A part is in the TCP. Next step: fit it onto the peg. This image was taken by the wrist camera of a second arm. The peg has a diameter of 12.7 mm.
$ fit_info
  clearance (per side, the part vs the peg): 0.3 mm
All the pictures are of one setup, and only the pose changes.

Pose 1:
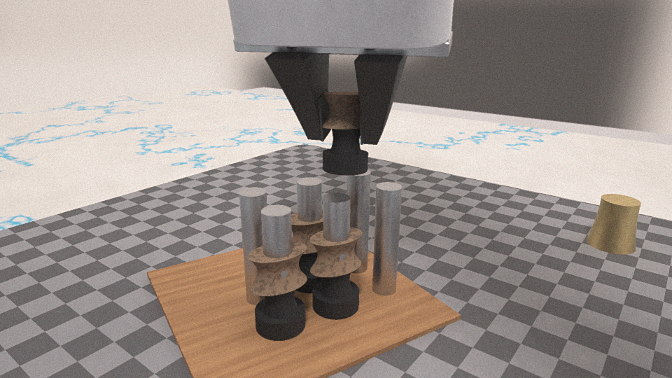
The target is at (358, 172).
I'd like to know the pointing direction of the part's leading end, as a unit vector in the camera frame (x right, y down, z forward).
[-0.03, 0.96, 0.28]

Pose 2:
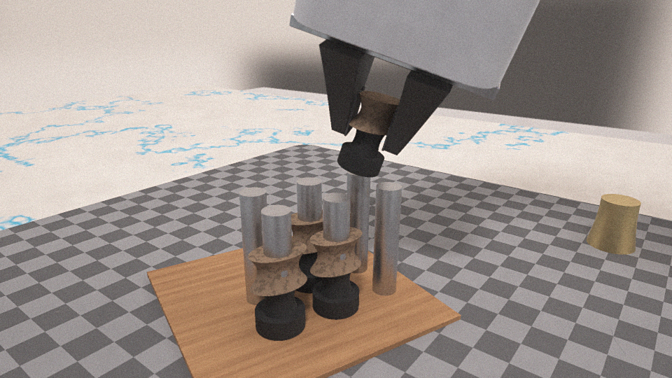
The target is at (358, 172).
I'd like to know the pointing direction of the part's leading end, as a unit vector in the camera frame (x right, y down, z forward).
[-0.29, 0.86, 0.41]

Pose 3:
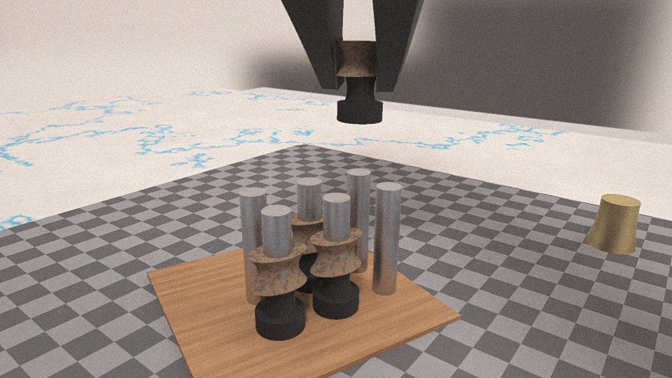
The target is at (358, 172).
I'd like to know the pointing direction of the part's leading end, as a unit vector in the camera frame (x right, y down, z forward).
[-0.02, 0.95, 0.32]

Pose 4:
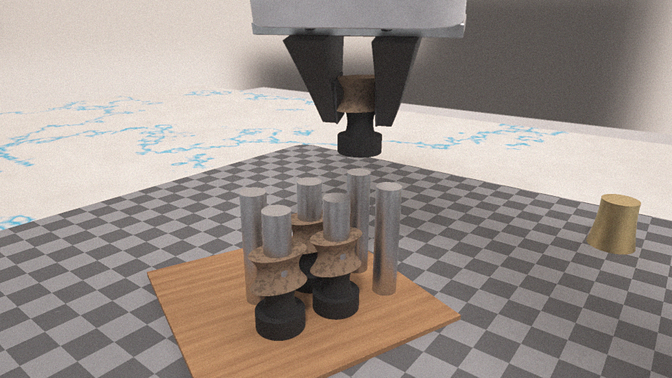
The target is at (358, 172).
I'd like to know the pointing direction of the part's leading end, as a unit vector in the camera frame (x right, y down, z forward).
[-0.01, 0.94, 0.34]

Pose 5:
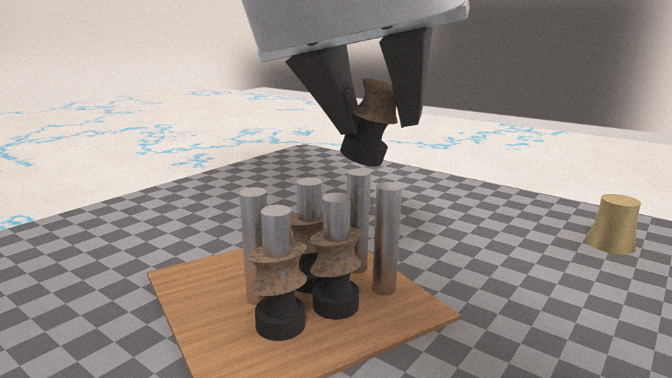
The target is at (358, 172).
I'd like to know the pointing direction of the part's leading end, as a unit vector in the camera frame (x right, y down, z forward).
[-0.30, 0.86, 0.41]

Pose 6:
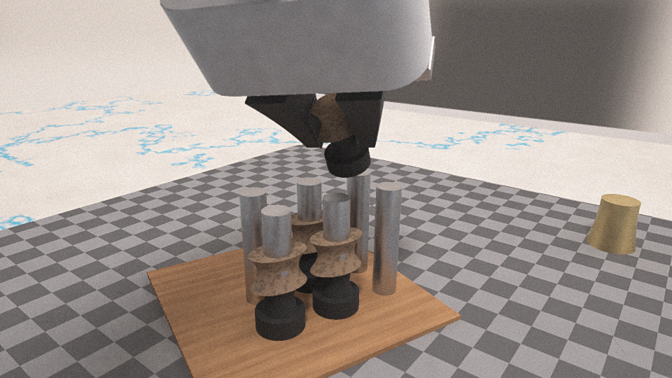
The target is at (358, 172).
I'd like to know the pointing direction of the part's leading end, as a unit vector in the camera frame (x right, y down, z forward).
[0.19, 0.74, 0.65]

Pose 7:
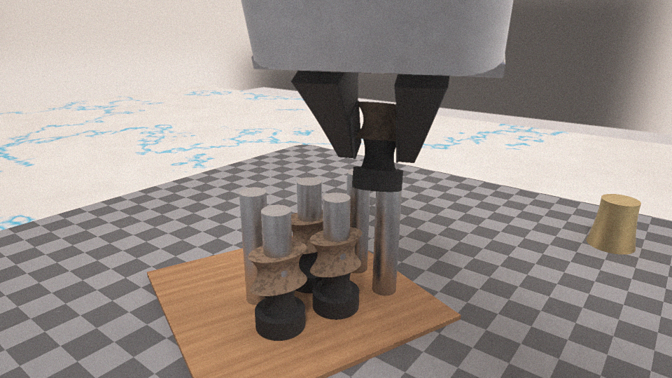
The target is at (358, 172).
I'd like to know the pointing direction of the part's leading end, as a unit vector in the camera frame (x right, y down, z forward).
[-0.07, 0.99, 0.12]

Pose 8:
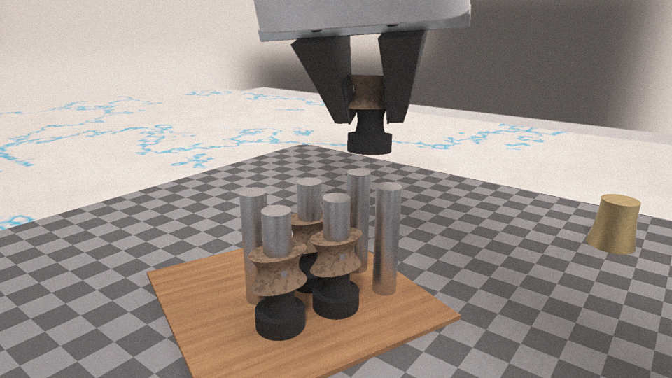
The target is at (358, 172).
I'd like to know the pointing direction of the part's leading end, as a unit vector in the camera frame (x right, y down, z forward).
[-0.02, 0.97, 0.24]
